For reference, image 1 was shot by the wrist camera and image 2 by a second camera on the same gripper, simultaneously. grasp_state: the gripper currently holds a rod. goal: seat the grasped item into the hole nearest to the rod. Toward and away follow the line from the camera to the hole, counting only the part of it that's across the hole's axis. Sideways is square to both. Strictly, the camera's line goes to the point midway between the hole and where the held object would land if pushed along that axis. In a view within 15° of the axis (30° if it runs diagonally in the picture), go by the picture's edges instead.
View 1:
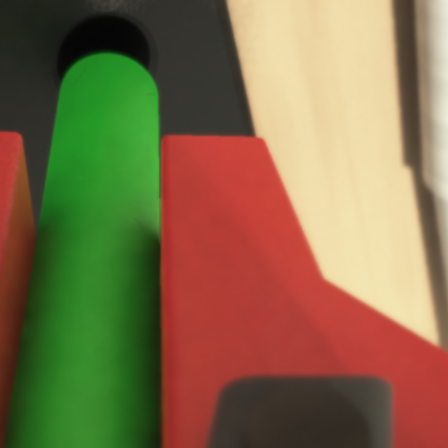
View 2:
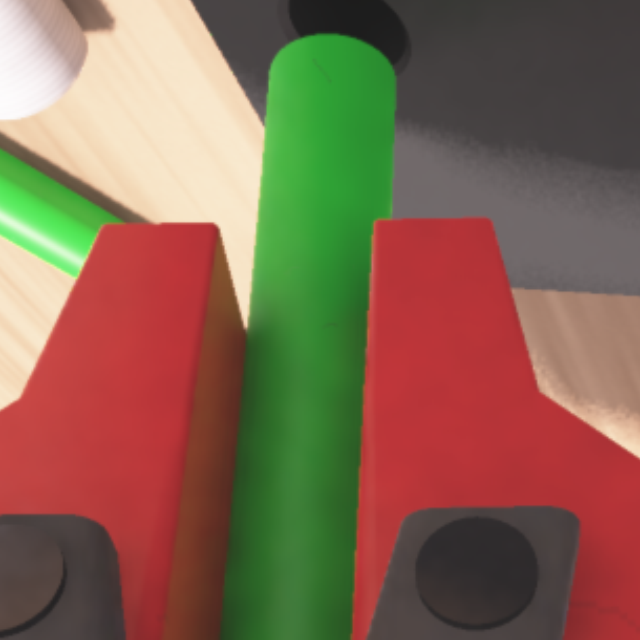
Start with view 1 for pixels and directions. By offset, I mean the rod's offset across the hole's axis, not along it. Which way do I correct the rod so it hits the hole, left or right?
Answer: right

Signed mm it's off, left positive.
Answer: 1 mm

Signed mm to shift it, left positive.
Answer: -1 mm

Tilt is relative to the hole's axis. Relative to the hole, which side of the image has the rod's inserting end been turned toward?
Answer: Right

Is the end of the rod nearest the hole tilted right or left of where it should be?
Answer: right

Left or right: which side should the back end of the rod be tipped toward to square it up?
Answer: Right

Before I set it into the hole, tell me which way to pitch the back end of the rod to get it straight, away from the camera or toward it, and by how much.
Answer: Away from the camera by 8°

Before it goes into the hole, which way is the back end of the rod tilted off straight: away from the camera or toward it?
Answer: The back end is tilted 8° toward the camera.

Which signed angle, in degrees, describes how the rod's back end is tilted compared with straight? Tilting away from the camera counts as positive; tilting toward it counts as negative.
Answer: -8°
